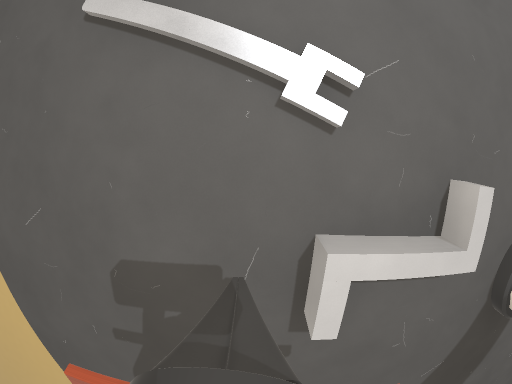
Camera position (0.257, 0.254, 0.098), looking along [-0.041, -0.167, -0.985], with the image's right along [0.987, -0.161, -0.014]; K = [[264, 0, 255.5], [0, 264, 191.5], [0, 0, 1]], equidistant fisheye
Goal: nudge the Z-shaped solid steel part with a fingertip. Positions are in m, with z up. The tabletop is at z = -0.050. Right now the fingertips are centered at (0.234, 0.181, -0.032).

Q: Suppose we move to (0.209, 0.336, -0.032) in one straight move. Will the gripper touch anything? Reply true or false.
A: false
